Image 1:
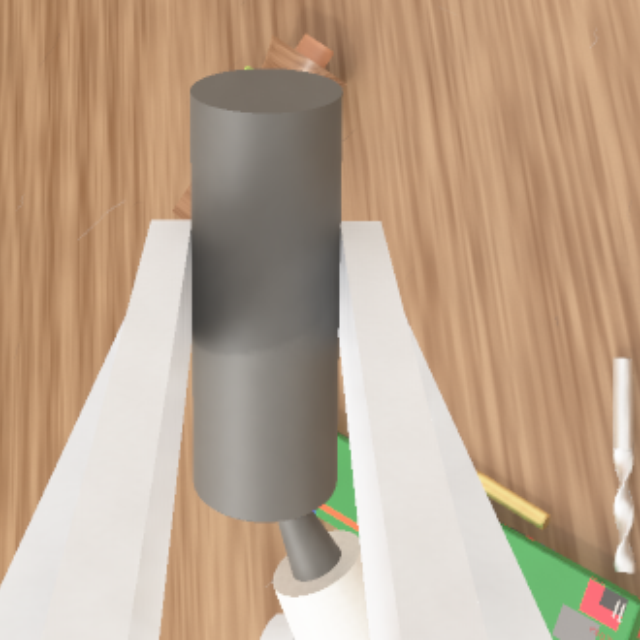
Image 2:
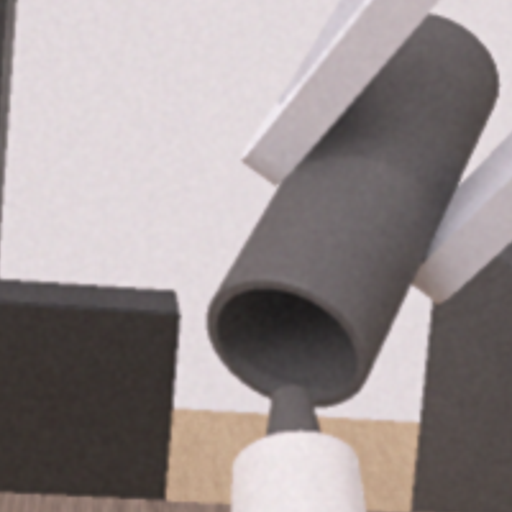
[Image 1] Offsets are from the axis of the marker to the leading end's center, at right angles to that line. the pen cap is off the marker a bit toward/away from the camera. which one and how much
toward, 1.0 mm

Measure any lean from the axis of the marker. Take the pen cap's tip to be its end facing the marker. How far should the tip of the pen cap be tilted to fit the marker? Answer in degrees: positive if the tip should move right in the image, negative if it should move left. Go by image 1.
+23°

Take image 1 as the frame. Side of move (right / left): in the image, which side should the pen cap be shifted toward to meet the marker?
Right

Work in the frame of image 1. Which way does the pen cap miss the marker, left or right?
left

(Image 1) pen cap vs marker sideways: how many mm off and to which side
1.3 mm, left

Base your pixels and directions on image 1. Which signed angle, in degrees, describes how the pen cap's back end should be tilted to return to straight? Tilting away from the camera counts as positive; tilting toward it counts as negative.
+10°

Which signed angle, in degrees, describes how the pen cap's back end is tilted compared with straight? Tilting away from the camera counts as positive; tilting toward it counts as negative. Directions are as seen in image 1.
-10°
